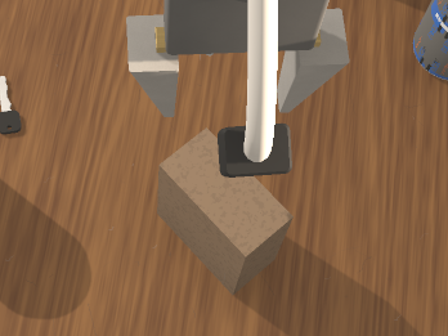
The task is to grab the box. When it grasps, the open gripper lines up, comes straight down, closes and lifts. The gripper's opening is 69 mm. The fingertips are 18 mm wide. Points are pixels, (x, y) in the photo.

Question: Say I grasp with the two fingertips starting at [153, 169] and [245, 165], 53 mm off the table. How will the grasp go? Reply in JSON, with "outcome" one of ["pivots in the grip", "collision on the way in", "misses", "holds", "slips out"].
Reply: {"outcome": "slips out"}
